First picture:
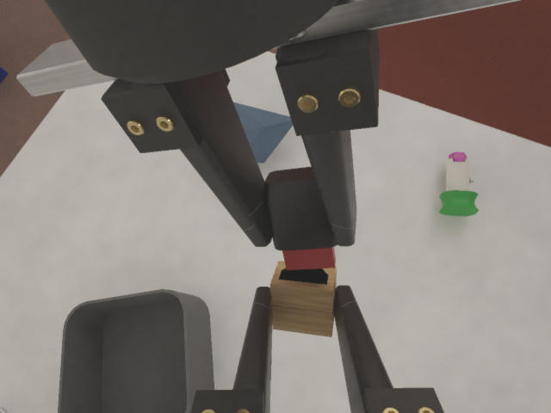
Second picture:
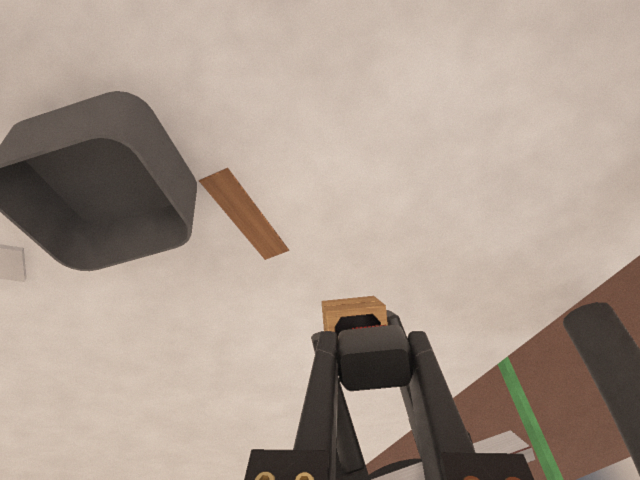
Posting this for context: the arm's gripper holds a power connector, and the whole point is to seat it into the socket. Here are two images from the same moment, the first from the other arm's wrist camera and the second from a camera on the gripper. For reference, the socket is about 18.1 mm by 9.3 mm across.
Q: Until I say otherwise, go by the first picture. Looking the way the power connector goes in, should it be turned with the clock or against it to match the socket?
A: With it

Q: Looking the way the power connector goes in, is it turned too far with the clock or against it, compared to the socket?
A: Against it

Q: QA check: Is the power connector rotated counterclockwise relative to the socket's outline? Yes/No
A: Yes

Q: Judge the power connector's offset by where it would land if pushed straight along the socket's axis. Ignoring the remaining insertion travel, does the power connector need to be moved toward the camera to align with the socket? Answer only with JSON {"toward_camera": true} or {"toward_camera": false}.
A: {"toward_camera": false}

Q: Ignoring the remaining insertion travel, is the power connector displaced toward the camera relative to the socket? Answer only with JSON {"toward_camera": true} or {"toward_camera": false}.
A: {"toward_camera": true}

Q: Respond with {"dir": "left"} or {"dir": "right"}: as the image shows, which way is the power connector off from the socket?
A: {"dir": "right"}

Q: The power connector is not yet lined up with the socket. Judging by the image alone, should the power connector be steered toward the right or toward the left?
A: Toward the left

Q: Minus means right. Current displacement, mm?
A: -2.8 mm

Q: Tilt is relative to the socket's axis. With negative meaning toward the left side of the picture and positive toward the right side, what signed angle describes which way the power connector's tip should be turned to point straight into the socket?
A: -9°
